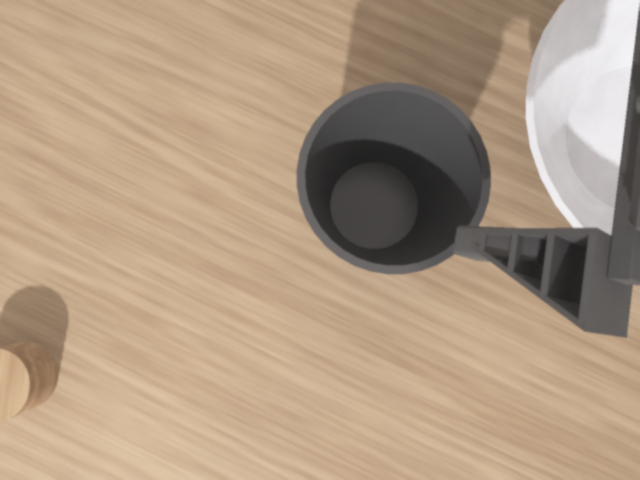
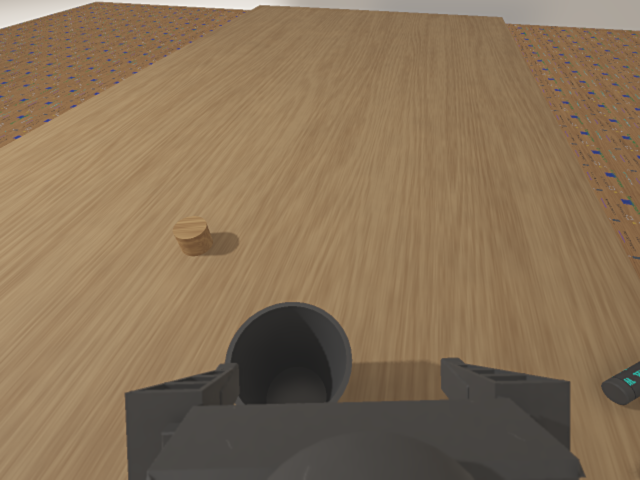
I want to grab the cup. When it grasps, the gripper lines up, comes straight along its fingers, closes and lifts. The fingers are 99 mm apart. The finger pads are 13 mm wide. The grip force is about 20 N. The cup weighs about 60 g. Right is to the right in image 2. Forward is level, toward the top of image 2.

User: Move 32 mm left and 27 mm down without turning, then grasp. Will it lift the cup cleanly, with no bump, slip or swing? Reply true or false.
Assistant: false

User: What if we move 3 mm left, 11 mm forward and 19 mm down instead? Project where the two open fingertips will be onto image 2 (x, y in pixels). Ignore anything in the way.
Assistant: [244, 370] and [421, 366]

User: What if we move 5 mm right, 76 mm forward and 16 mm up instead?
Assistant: [263, 243] and [423, 239]
